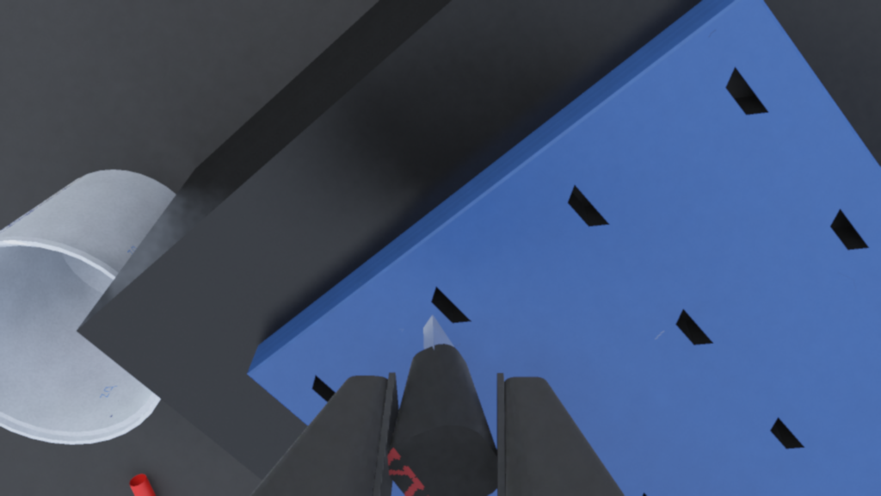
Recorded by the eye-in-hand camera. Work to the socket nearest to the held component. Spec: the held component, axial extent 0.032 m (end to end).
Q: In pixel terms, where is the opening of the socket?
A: (447,308)
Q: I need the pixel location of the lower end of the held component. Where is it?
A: (438,335)
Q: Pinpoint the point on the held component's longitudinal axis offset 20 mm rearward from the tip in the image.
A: (442,414)
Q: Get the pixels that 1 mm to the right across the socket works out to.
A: 5.3
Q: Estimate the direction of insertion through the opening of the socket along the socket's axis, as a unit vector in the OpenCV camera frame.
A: [0.05, -0.48, 0.88]
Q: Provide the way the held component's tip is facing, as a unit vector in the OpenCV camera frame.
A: [-0.04, -0.54, 0.84]
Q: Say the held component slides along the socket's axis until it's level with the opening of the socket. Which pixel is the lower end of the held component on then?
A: (441,301)
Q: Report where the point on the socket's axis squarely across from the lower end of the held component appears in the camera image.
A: (445,342)
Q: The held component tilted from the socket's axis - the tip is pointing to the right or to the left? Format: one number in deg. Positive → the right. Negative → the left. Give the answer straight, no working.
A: -5
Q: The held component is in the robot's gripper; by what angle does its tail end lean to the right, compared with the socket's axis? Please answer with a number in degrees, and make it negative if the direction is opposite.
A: 5
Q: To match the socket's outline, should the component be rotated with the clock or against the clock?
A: against
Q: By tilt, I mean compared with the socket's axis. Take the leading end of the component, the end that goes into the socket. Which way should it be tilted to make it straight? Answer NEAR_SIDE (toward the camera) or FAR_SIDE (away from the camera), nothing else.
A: FAR_SIDE
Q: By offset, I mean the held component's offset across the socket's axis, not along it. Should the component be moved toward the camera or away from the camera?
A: away from the camera
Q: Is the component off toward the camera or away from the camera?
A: toward the camera
